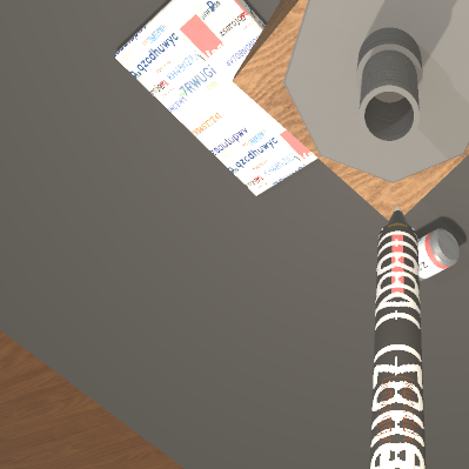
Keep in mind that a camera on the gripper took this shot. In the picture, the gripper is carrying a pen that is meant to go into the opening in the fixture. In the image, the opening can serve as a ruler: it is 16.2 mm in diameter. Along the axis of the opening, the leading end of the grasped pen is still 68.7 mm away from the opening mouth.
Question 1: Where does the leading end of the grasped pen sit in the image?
(397, 208)
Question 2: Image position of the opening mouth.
(389, 116)
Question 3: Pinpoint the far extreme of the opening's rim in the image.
(389, 140)
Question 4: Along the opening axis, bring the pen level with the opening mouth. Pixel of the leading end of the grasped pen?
(396, 114)
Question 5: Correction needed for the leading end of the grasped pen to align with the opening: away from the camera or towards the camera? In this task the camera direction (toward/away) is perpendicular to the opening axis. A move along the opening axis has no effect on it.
Away
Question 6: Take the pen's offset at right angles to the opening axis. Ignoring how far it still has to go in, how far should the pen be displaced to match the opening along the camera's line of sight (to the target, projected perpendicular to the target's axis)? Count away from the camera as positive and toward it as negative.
+0.8 mm
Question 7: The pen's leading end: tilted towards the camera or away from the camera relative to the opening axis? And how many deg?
1° towards
